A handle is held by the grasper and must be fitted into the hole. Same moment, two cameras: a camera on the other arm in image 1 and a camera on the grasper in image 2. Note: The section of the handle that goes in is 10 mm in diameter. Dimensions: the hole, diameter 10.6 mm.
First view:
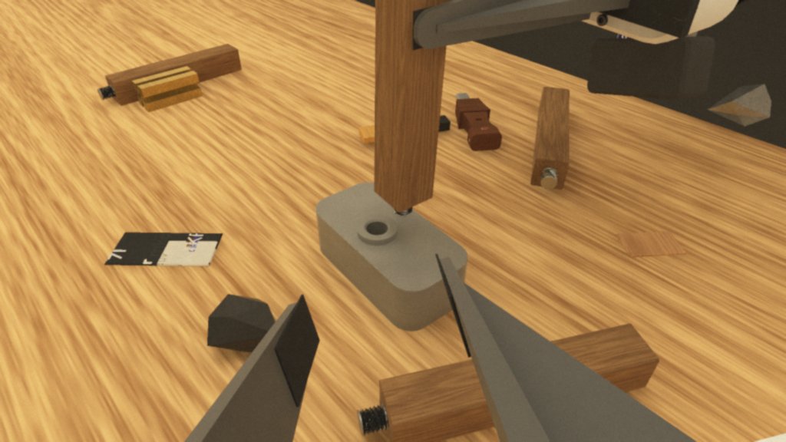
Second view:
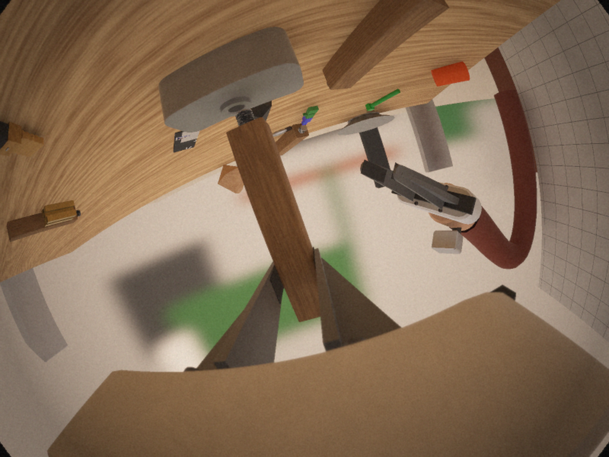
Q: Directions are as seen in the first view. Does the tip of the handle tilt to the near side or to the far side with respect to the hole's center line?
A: Far side

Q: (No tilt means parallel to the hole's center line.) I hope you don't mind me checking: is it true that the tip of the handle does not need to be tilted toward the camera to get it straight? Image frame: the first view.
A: No

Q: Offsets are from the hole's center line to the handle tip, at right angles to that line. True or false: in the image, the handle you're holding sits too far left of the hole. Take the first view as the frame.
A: False

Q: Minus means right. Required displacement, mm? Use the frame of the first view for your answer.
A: 12.3 mm

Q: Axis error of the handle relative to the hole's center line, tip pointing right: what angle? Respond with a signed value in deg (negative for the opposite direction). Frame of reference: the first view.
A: -1

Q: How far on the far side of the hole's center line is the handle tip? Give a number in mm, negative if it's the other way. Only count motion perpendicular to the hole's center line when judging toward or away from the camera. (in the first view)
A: +2.1

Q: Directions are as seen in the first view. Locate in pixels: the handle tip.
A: [402, 210]

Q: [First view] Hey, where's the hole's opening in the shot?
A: [377, 226]

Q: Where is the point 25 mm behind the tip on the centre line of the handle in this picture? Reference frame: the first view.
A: [404, 167]

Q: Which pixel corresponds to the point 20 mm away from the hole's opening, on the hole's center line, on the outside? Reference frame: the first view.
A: [376, 193]

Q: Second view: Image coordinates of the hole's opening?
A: [236, 109]

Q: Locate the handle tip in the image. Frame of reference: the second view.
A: [243, 112]

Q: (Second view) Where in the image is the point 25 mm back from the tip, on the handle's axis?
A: [257, 153]

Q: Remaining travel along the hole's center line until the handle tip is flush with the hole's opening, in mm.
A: 8.4 mm

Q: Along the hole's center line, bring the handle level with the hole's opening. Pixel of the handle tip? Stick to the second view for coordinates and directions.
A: [239, 100]

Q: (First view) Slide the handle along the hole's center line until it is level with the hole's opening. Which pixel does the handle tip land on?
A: [402, 224]

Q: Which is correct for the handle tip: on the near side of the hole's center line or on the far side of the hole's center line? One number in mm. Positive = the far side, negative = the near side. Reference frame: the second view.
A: -12.1

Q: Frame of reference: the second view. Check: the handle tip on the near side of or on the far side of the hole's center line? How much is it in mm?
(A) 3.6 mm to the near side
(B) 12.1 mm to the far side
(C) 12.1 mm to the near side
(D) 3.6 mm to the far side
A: C
